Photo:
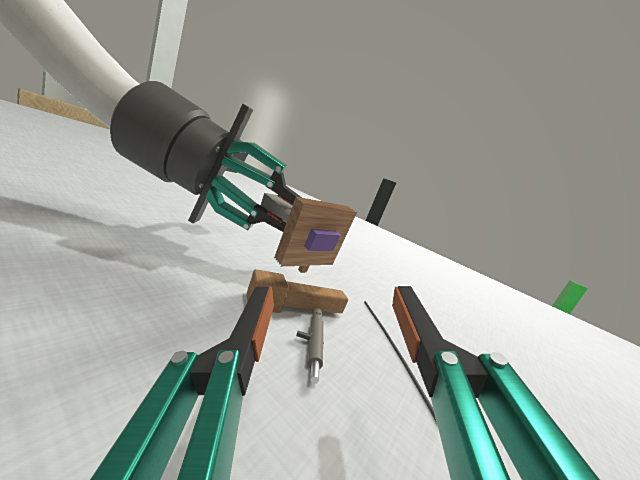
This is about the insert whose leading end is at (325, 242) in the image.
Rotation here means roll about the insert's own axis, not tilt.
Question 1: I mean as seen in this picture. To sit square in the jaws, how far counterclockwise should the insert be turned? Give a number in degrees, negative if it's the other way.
-10

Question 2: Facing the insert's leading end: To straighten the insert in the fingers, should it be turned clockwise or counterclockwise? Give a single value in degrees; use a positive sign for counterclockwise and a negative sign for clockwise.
-10

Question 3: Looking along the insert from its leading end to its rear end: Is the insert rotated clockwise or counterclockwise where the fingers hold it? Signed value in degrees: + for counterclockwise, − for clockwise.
10

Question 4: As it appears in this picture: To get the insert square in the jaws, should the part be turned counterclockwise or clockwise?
clockwise
